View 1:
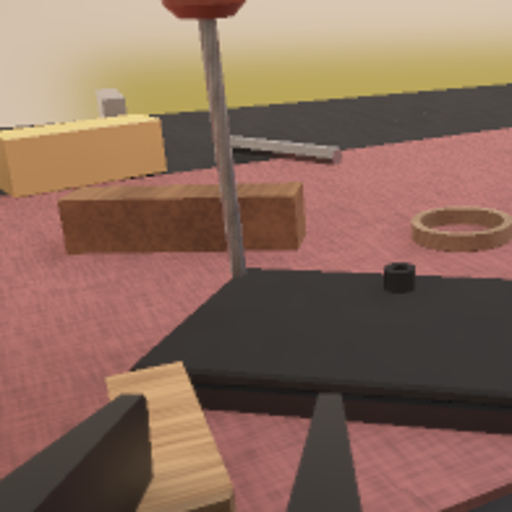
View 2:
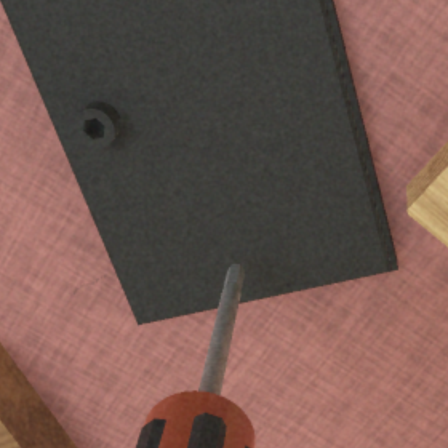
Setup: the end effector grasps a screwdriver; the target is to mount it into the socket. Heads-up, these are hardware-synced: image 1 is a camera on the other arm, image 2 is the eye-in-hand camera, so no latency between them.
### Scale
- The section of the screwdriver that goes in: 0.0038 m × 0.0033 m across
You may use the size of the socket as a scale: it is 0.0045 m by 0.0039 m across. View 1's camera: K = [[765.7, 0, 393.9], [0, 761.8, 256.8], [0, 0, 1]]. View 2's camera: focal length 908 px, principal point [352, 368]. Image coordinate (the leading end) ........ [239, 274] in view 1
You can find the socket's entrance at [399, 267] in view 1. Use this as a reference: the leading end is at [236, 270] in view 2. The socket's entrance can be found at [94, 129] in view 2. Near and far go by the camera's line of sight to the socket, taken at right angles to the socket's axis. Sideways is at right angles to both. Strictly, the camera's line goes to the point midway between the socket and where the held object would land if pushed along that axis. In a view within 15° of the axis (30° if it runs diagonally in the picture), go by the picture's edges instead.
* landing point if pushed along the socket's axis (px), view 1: [240, 289]

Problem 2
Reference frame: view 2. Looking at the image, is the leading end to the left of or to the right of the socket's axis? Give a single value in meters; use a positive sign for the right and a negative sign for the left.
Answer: +0.0394

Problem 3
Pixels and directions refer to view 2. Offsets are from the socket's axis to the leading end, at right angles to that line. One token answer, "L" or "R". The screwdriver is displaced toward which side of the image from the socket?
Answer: R

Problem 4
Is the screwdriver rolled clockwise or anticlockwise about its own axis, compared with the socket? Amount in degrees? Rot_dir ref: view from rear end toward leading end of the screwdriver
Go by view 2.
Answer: clockwise, 14 deg

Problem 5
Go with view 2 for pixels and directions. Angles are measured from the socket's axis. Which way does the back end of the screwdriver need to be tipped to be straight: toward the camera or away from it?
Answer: The back end needs to be tipped away from the camera.

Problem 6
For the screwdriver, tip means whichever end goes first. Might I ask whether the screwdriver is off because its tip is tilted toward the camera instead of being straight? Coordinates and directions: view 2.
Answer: No

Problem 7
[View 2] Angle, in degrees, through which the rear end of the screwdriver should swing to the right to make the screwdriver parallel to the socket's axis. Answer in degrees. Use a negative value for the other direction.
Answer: -2
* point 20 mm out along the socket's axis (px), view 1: [397, 192]
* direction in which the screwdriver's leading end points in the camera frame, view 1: [0.04, 0.93, 0.38]
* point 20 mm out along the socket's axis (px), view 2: [64, 161]
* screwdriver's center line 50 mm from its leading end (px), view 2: [209, 393]

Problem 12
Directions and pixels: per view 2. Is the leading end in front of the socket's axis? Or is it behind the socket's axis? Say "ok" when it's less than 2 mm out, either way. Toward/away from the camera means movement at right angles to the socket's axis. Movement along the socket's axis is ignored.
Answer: behind

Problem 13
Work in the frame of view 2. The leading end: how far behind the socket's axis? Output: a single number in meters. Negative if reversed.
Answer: +0.0101
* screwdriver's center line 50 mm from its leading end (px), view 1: [212, 65]
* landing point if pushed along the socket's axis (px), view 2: [238, 263]
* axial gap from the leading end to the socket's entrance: 0.0037 m
